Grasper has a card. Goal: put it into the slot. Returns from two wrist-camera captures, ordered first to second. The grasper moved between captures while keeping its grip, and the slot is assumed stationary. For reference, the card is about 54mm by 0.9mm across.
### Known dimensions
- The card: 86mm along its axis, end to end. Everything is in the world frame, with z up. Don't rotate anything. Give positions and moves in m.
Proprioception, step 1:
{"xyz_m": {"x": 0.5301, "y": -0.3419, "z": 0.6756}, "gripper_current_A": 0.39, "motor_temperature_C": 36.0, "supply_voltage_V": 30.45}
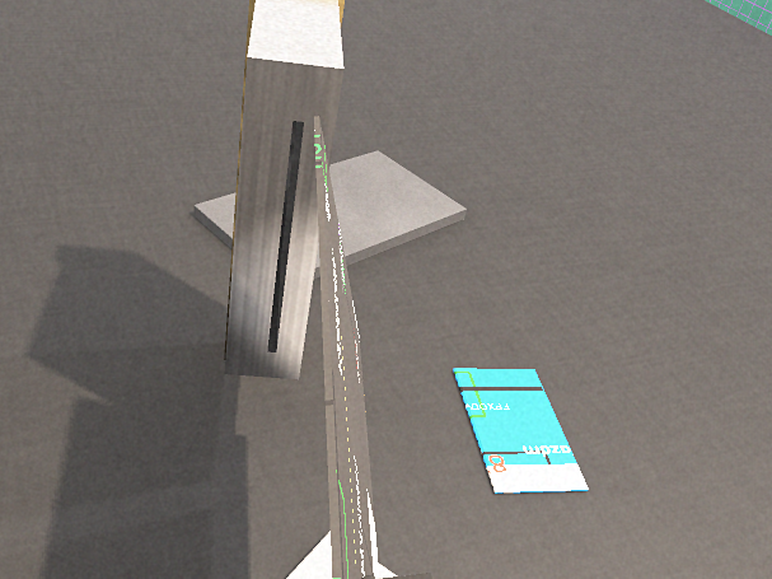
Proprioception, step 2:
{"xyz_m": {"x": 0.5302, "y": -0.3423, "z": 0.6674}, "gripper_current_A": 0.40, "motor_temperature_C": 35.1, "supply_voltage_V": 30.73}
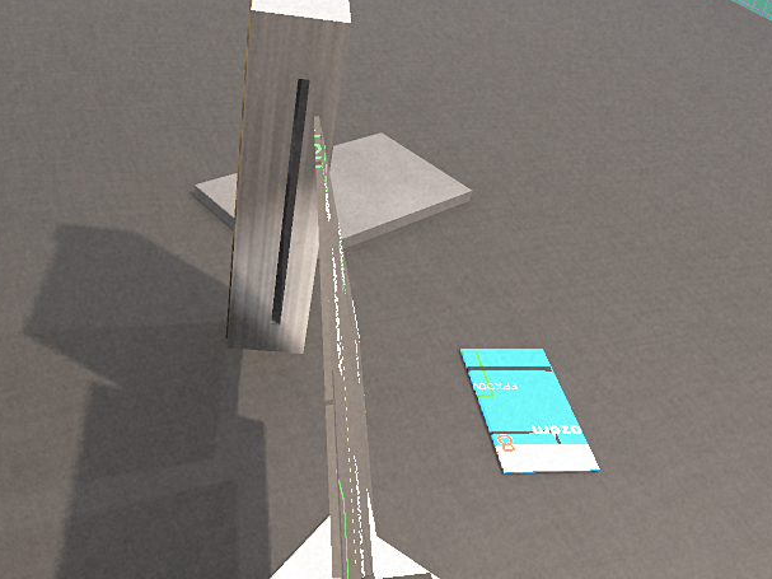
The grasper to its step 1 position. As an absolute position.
{"x": 0.5301, "y": -0.3419, "z": 0.6756}
